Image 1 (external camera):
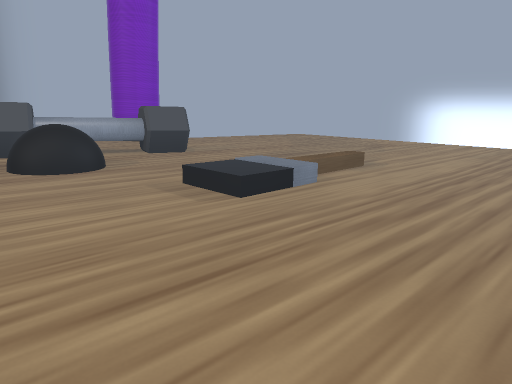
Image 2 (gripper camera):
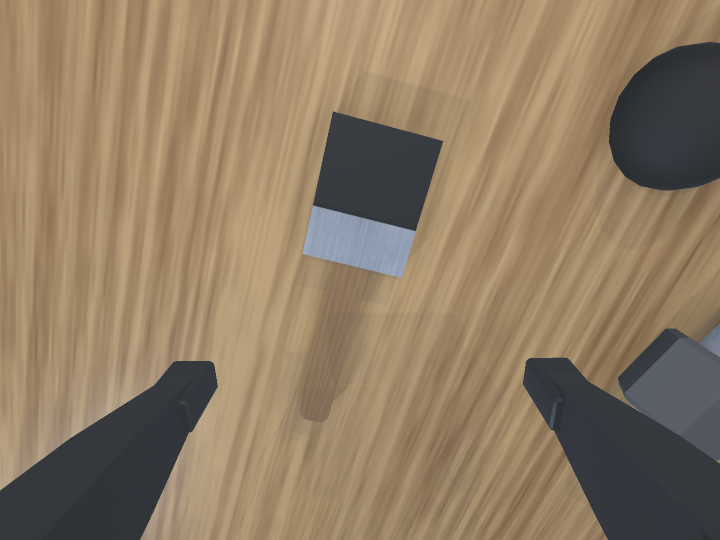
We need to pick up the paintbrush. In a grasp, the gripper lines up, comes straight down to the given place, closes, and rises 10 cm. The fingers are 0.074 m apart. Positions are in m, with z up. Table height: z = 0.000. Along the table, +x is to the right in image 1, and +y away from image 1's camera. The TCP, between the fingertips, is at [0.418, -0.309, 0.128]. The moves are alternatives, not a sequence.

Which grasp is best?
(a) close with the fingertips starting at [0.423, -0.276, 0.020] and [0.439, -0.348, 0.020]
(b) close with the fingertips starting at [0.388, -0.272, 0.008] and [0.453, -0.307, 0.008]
(b)
